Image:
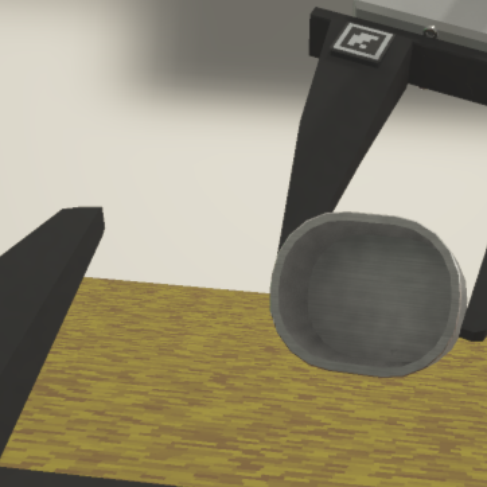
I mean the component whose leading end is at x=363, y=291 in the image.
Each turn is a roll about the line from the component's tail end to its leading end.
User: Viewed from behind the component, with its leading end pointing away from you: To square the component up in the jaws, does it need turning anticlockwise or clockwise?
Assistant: anticlockwise
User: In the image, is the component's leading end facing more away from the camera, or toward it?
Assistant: toward
